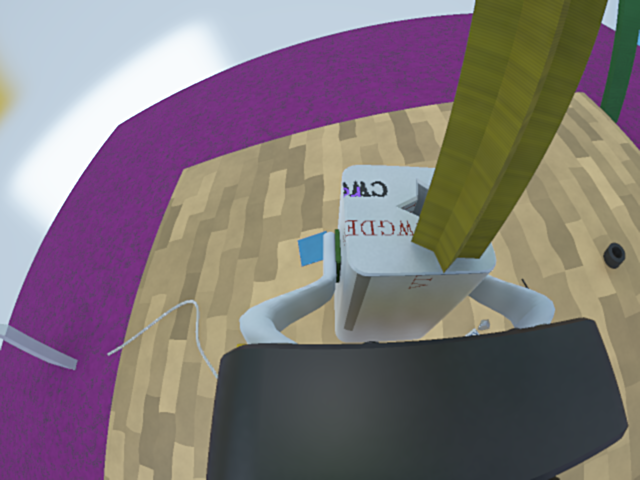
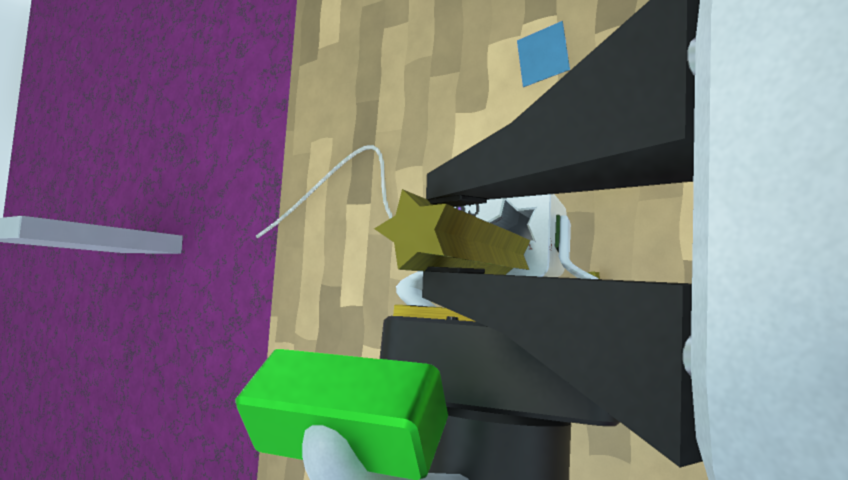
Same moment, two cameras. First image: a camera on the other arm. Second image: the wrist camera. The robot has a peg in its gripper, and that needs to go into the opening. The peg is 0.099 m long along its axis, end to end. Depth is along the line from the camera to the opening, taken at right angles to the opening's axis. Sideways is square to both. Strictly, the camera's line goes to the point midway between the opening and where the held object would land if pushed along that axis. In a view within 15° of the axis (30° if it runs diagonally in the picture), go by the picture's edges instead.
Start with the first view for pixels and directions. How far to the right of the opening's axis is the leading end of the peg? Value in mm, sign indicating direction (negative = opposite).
6.8

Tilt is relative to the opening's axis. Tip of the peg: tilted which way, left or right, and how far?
2.6° to the right

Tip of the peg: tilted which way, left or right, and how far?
2.6° to the right

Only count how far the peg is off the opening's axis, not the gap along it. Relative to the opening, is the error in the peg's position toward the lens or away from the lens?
Toward the lens

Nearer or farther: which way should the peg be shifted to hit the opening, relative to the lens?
Farther
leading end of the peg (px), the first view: (446, 240)
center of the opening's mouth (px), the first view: (436, 207)
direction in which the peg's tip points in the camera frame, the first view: [0.04, 0.57, 0.82]
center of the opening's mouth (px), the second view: (512, 224)
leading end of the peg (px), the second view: (510, 254)
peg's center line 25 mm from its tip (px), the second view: (493, 250)
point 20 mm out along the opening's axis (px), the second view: (501, 219)
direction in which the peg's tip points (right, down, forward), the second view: [0.37, 0.08, 0.92]
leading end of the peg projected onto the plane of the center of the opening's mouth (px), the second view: (510, 254)
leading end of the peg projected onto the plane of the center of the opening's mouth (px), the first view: (445, 243)

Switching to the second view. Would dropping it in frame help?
No

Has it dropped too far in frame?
Yes
